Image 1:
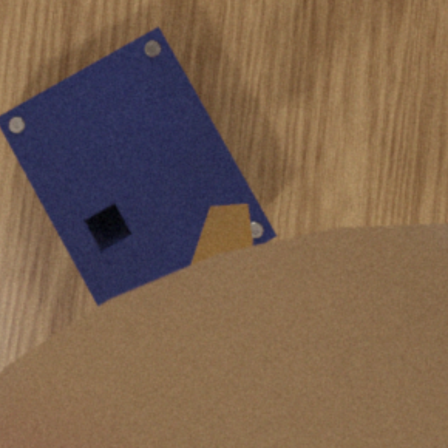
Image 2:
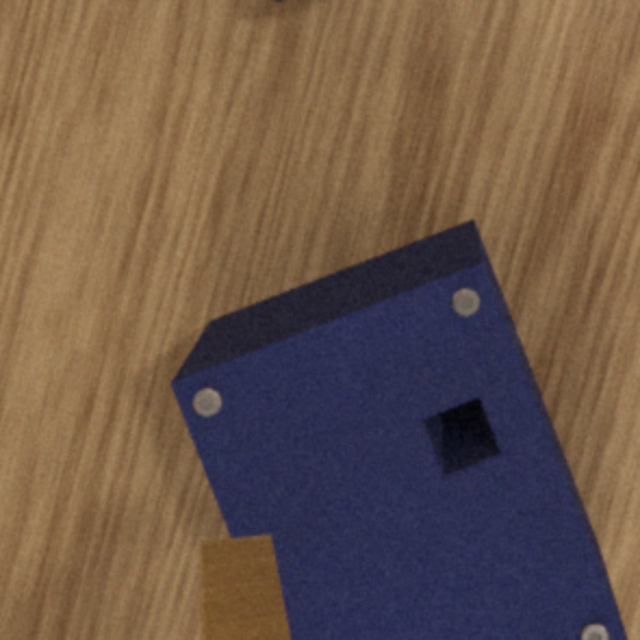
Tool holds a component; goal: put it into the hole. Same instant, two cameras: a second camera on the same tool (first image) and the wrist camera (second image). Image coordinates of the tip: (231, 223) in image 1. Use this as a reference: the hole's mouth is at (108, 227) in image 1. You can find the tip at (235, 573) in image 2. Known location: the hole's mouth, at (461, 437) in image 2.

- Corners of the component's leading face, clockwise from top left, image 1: (210, 206), (247, 203), (252, 240), (215, 243)
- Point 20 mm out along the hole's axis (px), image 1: (107, 241)
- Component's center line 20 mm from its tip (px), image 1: (226, 246)
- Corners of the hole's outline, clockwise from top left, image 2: (422, 420), (479, 398), (501, 454), (443, 477)
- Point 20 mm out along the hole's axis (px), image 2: (465, 489)
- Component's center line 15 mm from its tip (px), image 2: (241, 625)
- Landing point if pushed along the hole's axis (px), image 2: (272, 458)
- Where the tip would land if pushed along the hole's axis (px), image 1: (213, 201)
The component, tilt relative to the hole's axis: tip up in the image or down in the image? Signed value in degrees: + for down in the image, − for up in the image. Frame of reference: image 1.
-6
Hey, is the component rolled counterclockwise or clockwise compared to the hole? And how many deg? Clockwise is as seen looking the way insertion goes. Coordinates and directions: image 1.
Clockwise, 22°
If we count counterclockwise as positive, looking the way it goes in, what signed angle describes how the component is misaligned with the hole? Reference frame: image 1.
-22°
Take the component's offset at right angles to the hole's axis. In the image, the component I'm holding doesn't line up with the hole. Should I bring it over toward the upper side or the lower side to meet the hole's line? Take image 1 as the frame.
lower
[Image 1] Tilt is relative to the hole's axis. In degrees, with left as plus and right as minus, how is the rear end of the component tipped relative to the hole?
+12°
